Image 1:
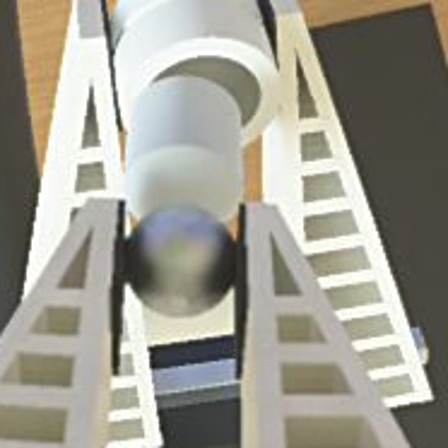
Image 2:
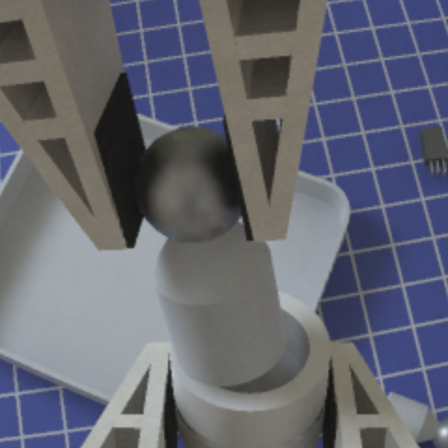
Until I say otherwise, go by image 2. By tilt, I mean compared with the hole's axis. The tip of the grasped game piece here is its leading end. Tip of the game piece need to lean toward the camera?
No
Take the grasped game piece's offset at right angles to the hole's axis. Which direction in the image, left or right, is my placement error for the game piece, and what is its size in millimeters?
Left, 3.4 mm
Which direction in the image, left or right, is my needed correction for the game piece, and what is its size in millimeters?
Right, 3.4 mm
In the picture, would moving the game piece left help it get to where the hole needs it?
No
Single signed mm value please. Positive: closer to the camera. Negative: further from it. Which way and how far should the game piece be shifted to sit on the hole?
-1.7
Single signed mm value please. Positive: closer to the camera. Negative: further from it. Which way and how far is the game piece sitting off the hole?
1.7
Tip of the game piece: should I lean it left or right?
Left.
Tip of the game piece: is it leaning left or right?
Right.
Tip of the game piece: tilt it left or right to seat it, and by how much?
Left by 9°
